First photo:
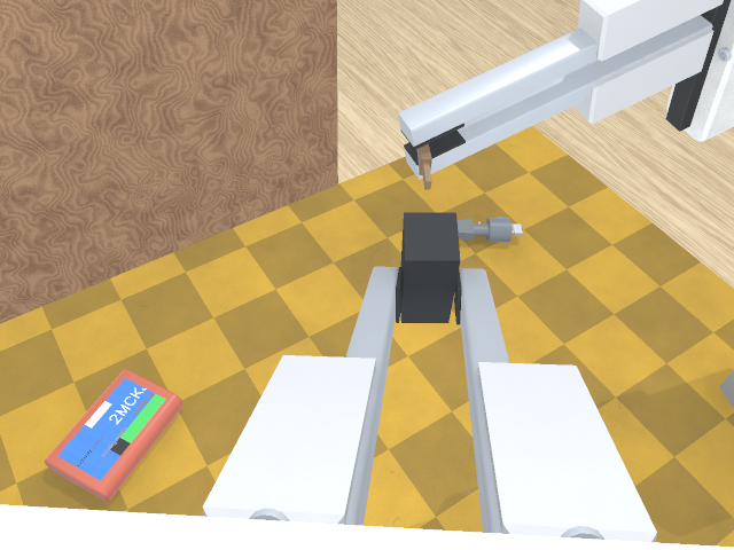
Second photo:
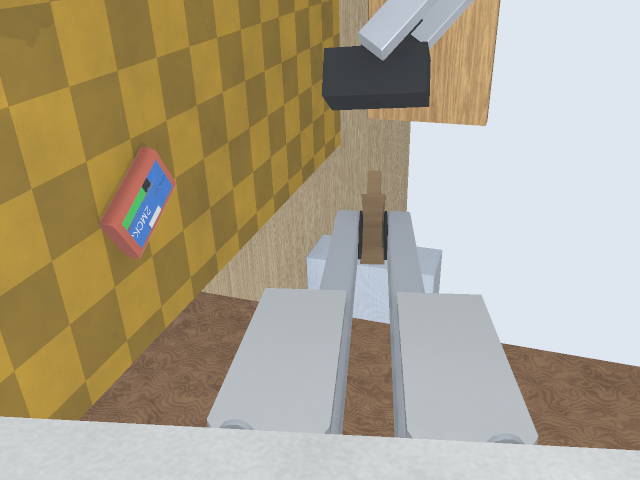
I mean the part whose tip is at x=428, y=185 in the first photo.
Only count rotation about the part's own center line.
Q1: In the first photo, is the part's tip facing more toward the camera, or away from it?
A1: Toward
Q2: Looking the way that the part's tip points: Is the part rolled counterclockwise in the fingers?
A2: Yes
